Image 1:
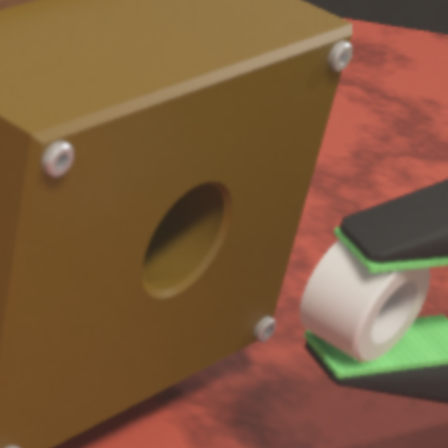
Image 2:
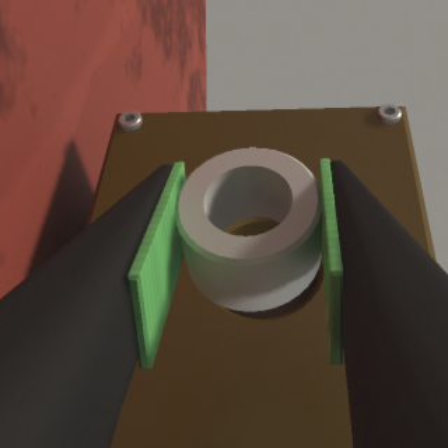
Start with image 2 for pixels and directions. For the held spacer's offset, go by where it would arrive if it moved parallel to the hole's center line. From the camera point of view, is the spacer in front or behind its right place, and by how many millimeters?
In front, 15.4 mm
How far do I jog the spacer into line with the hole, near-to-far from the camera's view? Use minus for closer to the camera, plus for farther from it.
+15.4 mm
